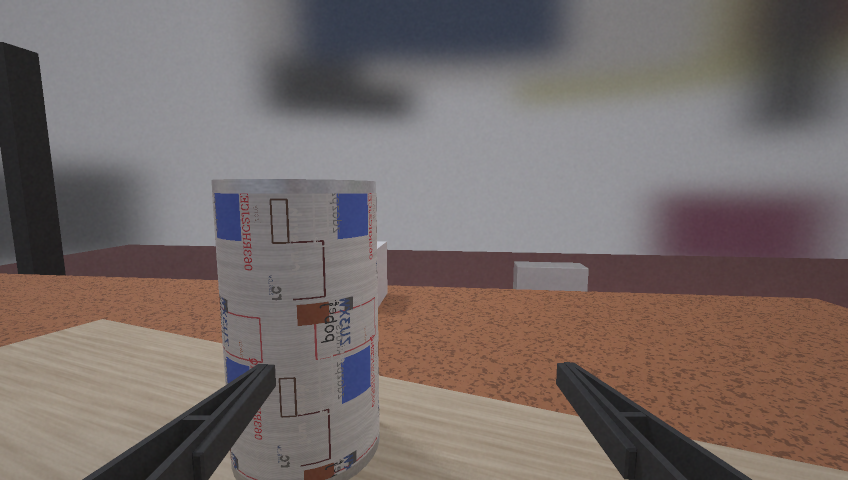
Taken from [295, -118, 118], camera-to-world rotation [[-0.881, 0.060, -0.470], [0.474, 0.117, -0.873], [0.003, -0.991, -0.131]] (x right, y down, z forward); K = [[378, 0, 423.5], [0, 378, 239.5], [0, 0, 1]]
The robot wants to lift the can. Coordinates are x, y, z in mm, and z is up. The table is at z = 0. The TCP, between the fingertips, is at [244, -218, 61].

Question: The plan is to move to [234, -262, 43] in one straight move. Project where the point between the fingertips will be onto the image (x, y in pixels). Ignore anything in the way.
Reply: [391, 366]

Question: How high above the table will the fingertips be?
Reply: 43 mm

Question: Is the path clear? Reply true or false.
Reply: false
